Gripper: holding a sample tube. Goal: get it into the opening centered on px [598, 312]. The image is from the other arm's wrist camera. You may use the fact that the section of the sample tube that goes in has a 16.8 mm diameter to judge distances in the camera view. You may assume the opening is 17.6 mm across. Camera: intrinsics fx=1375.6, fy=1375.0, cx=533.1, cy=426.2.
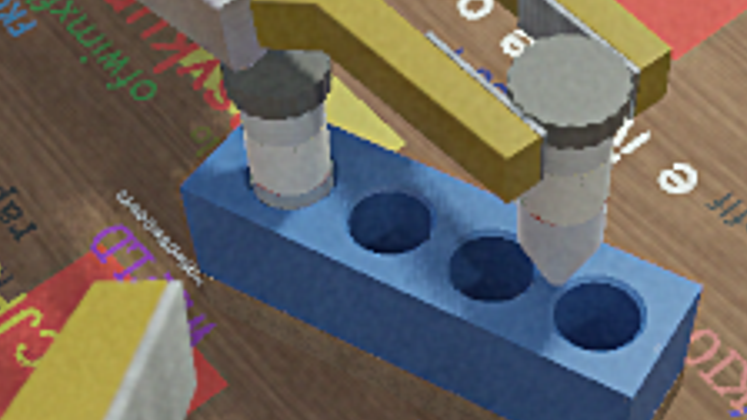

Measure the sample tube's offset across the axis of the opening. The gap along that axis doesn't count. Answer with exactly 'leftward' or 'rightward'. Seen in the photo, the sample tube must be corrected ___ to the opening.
rightward
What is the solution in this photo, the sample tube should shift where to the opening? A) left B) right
B
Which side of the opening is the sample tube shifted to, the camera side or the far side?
The far side, 7.8 mm.
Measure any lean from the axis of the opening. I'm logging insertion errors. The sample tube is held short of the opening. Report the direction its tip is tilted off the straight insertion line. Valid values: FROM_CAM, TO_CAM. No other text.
FROM_CAM
